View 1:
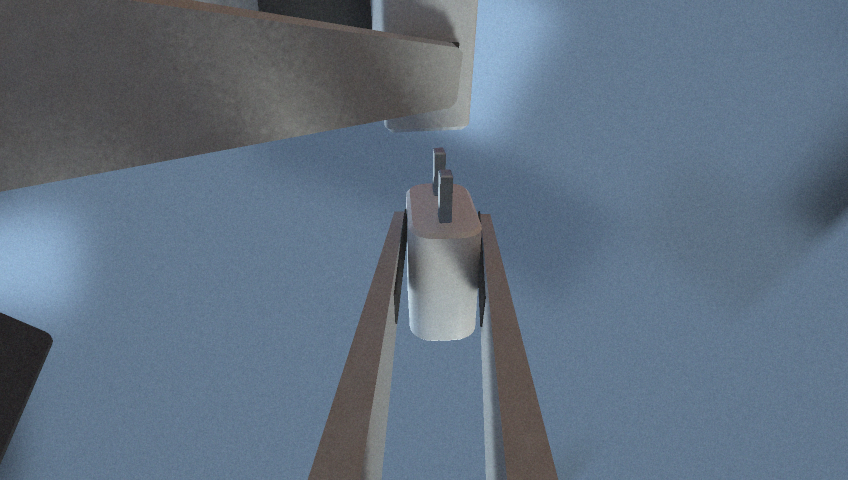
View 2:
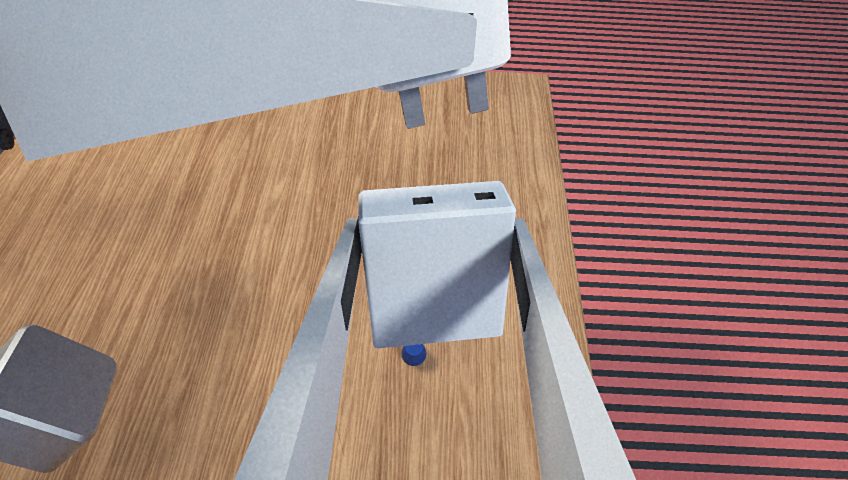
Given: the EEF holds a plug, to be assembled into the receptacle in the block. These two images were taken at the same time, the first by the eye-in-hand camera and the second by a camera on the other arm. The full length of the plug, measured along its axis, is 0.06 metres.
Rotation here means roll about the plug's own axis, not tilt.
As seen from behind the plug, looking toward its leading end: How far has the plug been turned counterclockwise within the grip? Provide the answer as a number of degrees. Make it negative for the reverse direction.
-6.3

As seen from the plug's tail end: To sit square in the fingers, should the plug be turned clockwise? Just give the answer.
no
